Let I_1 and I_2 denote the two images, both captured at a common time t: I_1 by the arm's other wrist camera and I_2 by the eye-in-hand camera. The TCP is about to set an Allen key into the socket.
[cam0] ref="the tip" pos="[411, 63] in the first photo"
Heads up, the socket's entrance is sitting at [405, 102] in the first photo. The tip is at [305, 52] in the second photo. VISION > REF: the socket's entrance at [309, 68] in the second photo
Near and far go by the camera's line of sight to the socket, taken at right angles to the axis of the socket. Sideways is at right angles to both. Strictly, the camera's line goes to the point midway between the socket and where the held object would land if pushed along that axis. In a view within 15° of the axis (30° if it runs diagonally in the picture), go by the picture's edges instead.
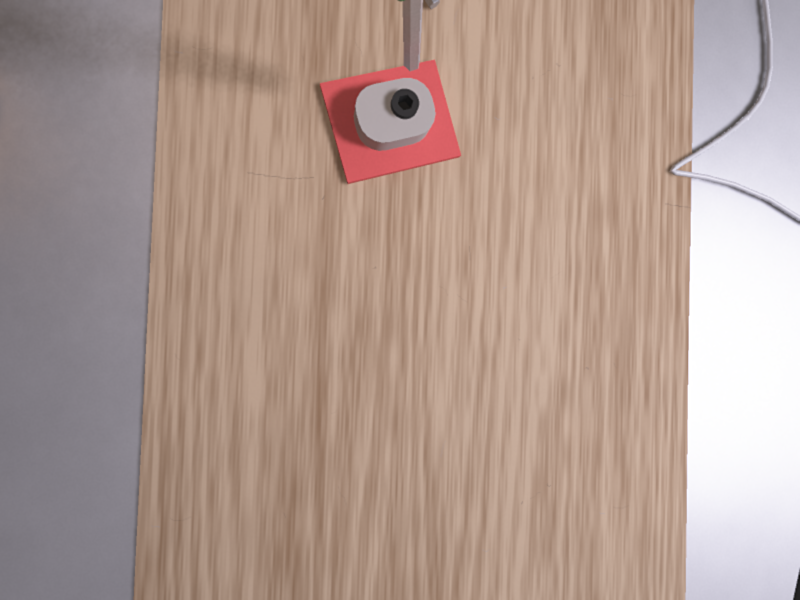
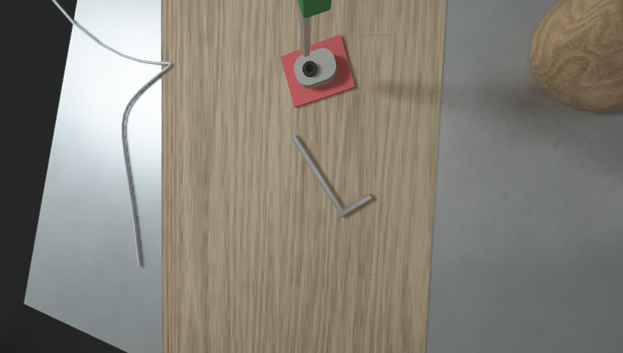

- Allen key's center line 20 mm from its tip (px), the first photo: [412, 34]

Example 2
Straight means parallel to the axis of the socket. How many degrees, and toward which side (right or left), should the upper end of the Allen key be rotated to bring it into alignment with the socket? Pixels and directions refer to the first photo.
9° to the right

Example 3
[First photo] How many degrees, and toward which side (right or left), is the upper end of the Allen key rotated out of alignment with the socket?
9° to the left
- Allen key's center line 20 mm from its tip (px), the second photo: [305, 37]

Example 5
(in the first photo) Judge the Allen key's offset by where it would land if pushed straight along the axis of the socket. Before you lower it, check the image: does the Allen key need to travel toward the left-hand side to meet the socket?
No
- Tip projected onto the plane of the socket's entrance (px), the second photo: [313, 68]
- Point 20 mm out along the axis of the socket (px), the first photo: [414, 80]
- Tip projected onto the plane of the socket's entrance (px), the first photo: [397, 100]

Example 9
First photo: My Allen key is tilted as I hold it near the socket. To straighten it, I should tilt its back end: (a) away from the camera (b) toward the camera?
a

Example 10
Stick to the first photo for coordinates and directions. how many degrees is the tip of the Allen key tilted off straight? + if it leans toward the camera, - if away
-6°
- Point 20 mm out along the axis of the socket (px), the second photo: [304, 58]
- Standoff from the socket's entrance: 32 mm
